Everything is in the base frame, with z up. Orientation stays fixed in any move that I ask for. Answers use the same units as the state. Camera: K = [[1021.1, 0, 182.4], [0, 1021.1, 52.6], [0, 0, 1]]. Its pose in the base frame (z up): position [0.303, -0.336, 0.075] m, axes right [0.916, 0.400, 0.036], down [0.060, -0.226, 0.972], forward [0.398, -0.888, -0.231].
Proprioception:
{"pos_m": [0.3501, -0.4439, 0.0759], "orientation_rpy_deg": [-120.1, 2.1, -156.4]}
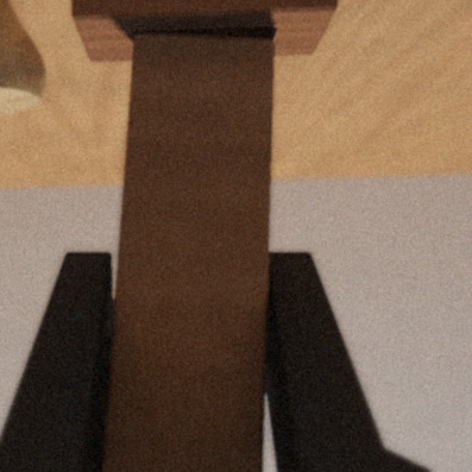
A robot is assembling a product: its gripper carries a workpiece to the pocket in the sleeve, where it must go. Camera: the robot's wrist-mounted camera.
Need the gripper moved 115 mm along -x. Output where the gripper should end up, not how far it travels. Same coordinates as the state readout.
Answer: [0.2351, -0.4439, 0.0759]
